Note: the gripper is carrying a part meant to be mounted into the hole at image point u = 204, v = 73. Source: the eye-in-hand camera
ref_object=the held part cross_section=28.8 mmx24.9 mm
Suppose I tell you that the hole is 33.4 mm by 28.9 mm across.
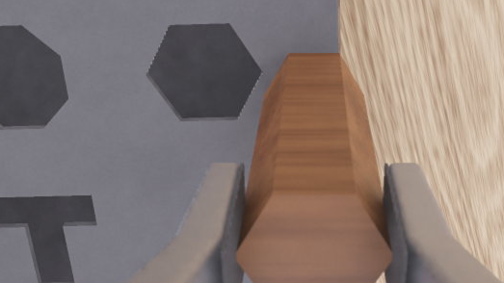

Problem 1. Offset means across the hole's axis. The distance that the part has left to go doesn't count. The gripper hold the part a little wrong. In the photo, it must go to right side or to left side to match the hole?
Left side
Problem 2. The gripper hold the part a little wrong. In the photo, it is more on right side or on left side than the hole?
Right side
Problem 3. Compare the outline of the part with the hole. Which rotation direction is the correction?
Counterclockwise
